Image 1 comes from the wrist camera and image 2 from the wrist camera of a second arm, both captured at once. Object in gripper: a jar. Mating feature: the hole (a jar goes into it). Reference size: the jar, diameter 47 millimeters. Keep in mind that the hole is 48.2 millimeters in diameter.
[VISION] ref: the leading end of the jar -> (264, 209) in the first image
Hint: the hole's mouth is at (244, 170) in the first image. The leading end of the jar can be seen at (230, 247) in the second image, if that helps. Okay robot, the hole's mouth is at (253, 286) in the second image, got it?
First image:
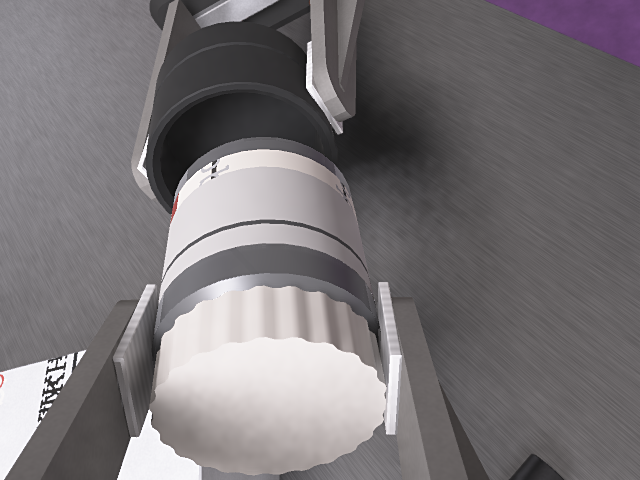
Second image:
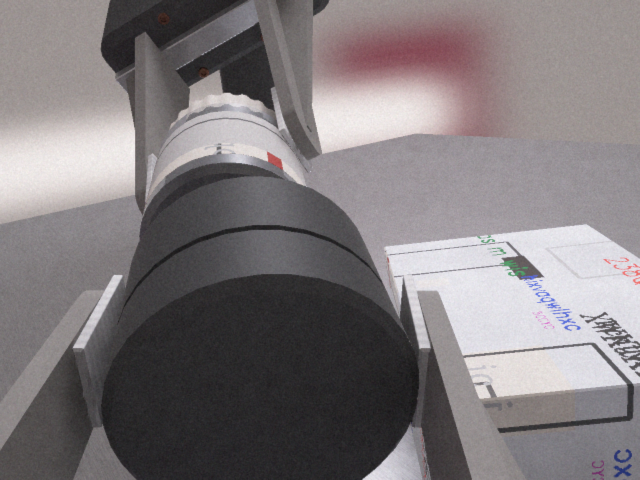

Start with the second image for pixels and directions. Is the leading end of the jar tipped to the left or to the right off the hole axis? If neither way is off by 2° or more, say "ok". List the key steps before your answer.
Leading end at (230, 247)
50 mm back along its center line: (229, 170)
If it were straight, that would be at (226, 175)
The difference has a component of 3.7 px to the right
At about 3.02 px/mm, that's 3.7 / 3.02 = 1.2 mm
Its rear end leans asin(1.2 / 50) = 1° that way, so its leading end points to the left
So: ok
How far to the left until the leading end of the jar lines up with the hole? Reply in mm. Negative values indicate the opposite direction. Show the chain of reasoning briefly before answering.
Leading end at (230, 247), hole at (253, 286)
Gap along the axis ≈ 21.1 mm
Pushed straight in, it lands at (232, 291)
Its miss has a component of 20.9 px to the left
Scale that way ≈ 4.3 px/mm
Offset = 20.9 / 4.3 = 4.9 mm
So: -4.9
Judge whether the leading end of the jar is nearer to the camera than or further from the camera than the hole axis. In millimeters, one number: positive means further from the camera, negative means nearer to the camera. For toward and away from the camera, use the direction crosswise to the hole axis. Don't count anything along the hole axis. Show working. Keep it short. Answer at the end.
The second image: leading end at (230, 247), hole at (253, 286)
The first image: leading end at (264, 209), hole at (244, 170)
Let g be the gap along the axis, d the offset away from the second image's camera, and s the offset to the right in the second image
s ≈ -4.9 mm
In the second image it looks 10.9 mm out along the axis: 0.54 g - 0.84 d - 0.03 s = 10.9
In the first image it looks 10.7 mm out along the axis: 0.58 g + 0.71 d + 0.41 s = 10.7
Solving: g = 21.0 mm, d = 0.7 mm
So: 0.7
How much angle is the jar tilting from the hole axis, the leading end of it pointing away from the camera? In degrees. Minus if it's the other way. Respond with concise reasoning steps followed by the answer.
Leading end at (230, 247)
50 mm back along its center line: (229, 170)
If it were straight, that would be at (226, 175)
The difference has a component of 5.2 px nearer to the camera
At about 2.79 px/mm, that's 5.2 / 2.79 = 1.9 mm
Its rear end leans asin(1.9 / 50) = 2° that way, so its leading end points further from the camera
So: 2
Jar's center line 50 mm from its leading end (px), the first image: (269, 359)
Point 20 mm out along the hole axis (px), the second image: (248, 245)
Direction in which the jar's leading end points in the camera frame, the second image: [0.13, 0.51, -0.85]
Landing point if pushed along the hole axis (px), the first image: (259, 164)
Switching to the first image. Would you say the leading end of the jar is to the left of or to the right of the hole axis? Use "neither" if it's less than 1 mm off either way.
Right
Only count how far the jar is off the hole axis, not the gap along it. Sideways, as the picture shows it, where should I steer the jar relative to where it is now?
Further left
